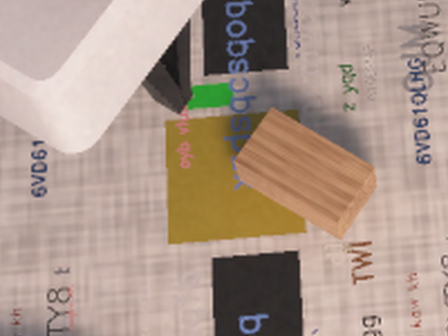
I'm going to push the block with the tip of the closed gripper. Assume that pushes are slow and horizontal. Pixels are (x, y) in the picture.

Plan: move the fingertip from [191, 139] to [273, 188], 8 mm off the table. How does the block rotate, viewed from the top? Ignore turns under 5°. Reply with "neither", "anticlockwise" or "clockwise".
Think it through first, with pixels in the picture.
In the picture, it goes mostly right.
The center of mass is at [306, 173].
The push's line passes below the center of mass.
Pushing right, below the center of mass, turns it counterclockwise.
Answer: anticlockwise
